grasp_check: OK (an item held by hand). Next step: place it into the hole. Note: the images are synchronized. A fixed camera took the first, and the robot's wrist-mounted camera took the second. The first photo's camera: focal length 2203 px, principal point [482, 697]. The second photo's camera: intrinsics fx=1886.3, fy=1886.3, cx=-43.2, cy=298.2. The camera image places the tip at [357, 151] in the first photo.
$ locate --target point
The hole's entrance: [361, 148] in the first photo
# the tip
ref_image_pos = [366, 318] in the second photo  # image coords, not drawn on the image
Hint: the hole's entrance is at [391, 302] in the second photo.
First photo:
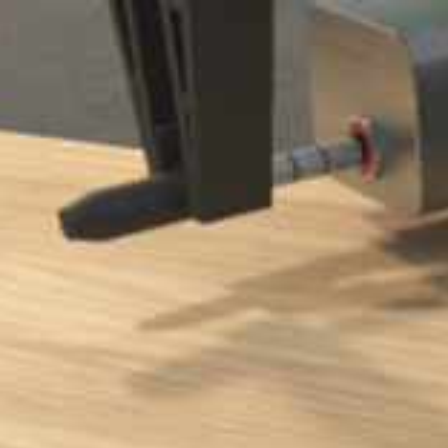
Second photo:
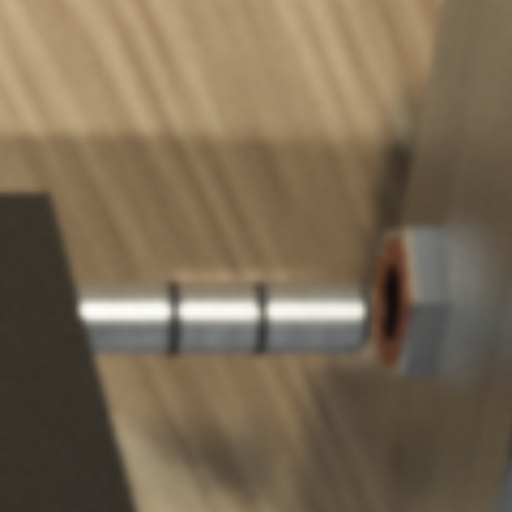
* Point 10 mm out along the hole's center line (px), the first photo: [320, 157]
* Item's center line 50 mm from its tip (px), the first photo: [149, 203]
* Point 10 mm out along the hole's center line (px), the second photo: [276, 297]
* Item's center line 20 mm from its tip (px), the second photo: [136, 318]
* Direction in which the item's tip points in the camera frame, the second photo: [1.00, 0.00, 0.00]
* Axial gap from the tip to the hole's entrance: 1.9 mm
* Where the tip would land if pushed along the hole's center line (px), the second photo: [387, 319]
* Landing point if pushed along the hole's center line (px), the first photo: [365, 149]
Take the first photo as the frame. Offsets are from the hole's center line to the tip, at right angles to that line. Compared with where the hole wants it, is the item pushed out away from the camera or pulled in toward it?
Pulled in
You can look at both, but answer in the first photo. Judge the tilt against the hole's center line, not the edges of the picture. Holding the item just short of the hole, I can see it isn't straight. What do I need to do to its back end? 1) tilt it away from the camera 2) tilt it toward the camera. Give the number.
1
